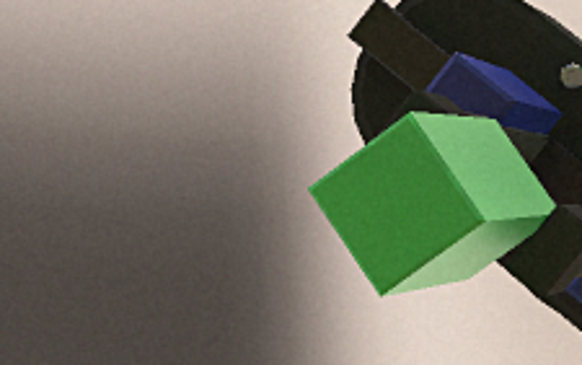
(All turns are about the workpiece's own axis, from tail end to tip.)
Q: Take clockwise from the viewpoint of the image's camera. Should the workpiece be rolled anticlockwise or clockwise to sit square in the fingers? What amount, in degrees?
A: 15.9° anticlockwise
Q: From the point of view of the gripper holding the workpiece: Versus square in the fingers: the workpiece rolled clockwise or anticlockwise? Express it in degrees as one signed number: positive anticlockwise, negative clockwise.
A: 15.9
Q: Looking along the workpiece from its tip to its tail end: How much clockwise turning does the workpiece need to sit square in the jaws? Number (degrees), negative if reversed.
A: -15.9
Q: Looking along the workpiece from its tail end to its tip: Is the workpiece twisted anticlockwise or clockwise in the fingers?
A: Anticlockwise
